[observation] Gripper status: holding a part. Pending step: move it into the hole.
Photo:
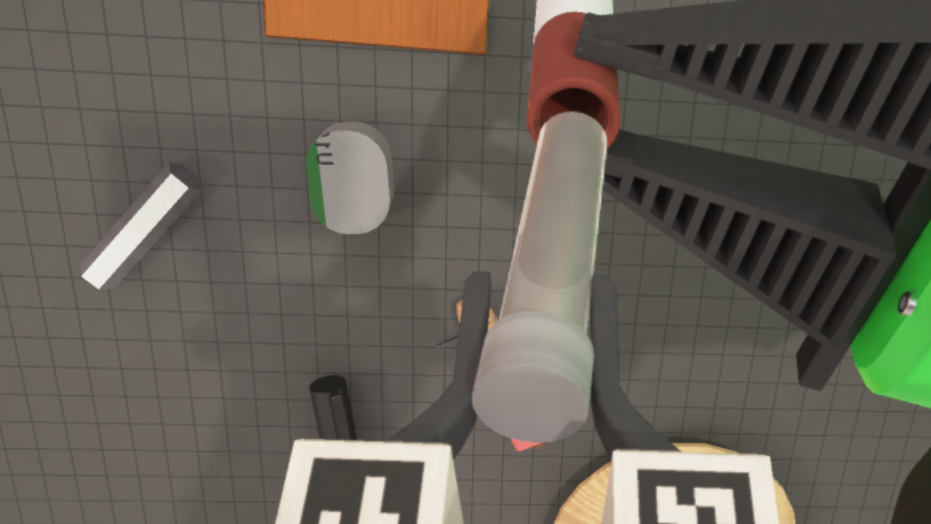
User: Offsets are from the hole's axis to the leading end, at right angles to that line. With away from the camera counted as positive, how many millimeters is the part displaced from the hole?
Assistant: -2 mm
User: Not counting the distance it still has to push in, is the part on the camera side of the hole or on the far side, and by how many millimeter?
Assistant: On the camera side, 2 mm.
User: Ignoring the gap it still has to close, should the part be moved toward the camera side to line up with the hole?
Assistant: No
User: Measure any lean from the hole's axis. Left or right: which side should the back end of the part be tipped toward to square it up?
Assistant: Right
